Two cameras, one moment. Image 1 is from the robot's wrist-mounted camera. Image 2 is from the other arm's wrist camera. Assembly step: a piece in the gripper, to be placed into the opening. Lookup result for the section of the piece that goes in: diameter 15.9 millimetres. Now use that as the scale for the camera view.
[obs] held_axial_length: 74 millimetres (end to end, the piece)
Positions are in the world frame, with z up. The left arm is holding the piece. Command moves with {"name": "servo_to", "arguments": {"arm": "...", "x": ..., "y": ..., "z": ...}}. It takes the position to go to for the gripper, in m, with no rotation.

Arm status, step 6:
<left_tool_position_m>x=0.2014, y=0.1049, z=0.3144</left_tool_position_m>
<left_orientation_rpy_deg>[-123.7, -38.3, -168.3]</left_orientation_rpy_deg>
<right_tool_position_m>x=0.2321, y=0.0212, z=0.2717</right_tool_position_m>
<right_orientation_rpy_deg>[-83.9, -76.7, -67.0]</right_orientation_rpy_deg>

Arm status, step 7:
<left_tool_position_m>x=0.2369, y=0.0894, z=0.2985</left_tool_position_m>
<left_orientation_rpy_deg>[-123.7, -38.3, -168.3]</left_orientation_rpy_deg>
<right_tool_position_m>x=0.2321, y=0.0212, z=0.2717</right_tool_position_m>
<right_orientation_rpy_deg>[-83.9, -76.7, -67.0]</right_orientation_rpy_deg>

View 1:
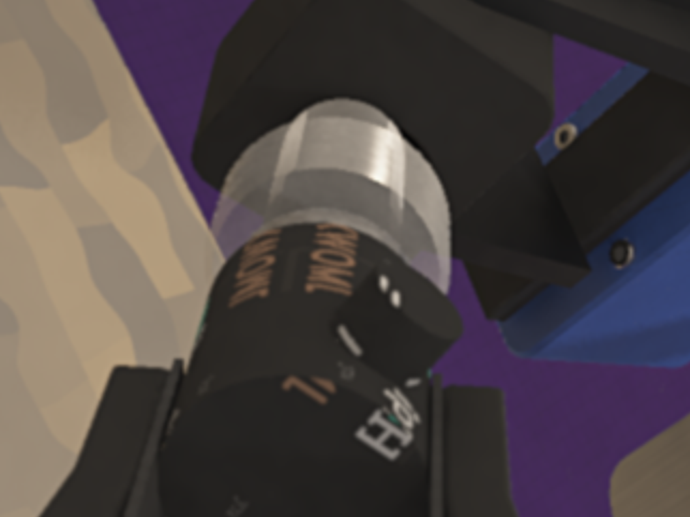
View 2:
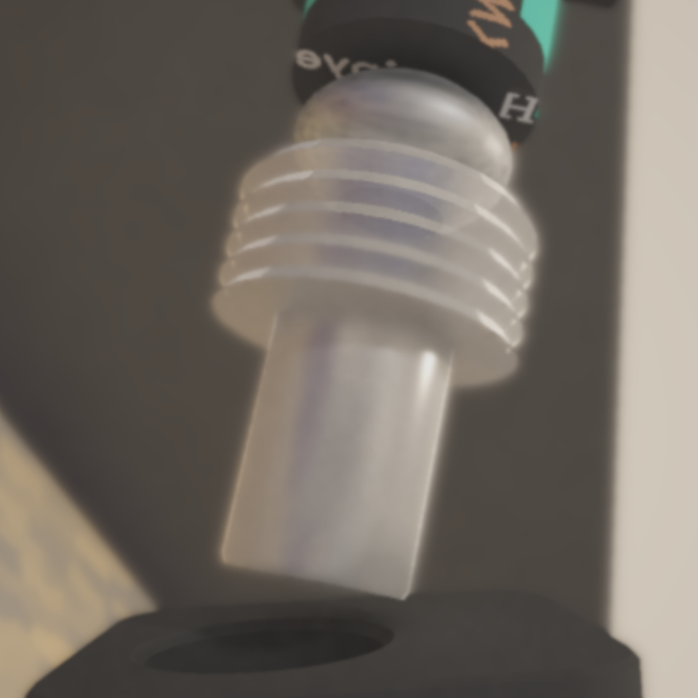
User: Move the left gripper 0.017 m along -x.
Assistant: {"name": "servo_to", "arguments": {"arm": "left", "x": 0.2199, "y": 0.0894, "z": 0.2985}}
